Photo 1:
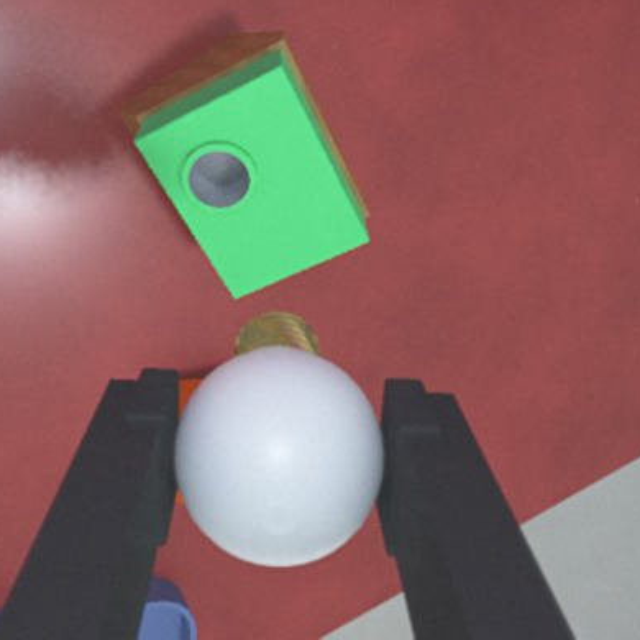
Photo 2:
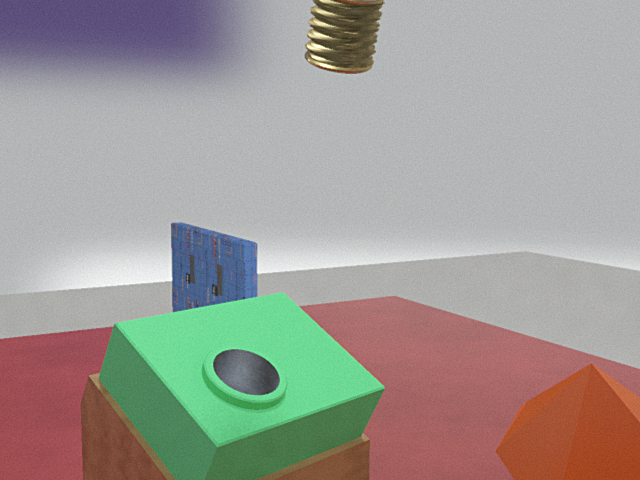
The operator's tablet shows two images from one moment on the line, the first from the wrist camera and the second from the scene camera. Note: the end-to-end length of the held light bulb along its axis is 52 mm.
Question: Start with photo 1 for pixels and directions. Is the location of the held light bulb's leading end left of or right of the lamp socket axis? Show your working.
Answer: Leading end at (277, 348), lamp socket at (219, 180)
Gap along the axis ≈ 81.4 mm
Pushed straight in, it lands at (275, 180)
Its miss has a component of 55.9 px right
Scale that way ≈ 3.36 px/mm
Offset = 55.9 / 3.36 = 16.6 mm
=> Right

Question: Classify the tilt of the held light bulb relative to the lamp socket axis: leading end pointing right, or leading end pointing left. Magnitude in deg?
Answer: 1 deg right

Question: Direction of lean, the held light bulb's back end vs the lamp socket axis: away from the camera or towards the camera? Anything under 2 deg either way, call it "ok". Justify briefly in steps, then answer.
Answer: If it were straight, the held light bulb would be seen about 37° from end-on
It's seen about 25° from end-on
Its back end leans 37 - 25 = 12° towards the camera, so its leading end points away from the camera
=> Towards

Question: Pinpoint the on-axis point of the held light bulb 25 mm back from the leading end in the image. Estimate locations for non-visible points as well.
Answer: (278, 413)

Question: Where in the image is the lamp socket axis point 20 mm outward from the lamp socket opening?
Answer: (214, 209)

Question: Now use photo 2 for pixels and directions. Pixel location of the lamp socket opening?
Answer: (246, 371)

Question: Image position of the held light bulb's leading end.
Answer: (338, 62)

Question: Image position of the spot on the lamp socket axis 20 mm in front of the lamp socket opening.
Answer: (270, 310)

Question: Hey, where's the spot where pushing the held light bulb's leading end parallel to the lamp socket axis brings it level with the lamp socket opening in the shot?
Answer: (236, 332)

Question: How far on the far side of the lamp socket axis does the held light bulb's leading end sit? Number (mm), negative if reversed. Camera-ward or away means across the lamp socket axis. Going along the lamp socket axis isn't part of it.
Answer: 15.5
